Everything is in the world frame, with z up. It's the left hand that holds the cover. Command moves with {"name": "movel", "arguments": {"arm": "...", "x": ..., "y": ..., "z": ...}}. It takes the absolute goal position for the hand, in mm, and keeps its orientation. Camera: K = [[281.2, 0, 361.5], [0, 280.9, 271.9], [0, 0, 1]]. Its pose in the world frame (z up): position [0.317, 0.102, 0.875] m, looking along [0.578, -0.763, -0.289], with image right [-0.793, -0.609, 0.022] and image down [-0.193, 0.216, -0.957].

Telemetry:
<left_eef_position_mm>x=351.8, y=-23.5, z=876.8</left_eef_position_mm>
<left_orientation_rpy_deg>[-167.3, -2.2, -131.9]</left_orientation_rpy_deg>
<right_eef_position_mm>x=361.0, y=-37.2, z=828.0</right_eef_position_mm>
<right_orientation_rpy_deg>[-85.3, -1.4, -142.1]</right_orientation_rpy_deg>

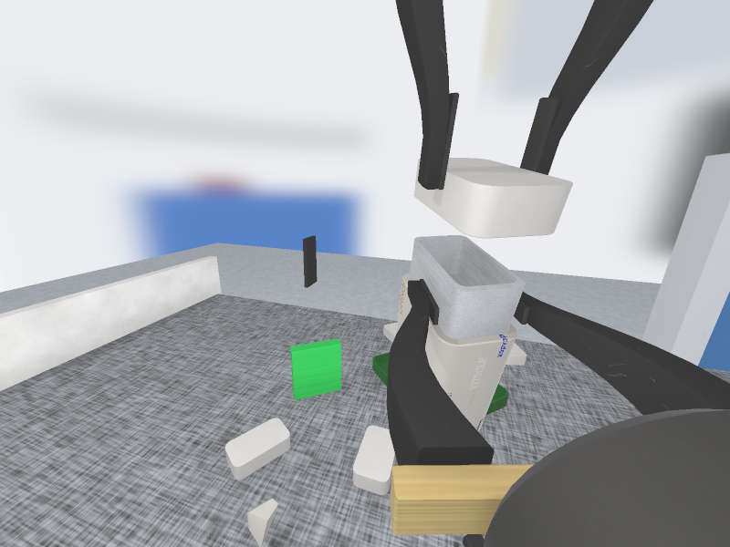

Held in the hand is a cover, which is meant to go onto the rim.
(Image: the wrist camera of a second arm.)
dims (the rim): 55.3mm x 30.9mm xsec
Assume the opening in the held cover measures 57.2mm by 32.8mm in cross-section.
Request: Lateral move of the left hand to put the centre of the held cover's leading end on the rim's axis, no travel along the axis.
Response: {"name": "movel", "arguments": {"arm": "left", "x": 351.8, "y": -23.5, "z": 876.8}}
